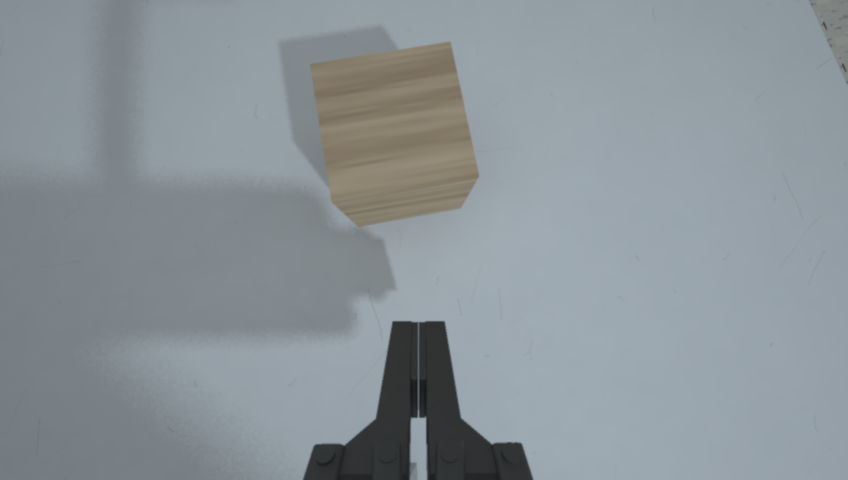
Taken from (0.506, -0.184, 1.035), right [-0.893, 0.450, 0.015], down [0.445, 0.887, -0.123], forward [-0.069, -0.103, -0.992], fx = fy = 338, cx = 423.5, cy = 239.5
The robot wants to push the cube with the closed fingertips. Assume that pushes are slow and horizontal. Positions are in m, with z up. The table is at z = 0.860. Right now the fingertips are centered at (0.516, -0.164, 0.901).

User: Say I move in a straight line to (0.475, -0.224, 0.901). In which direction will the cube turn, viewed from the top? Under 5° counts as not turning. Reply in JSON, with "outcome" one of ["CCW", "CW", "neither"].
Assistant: {"outcome": "CCW"}

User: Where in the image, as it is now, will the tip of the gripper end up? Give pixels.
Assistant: (441, 161)
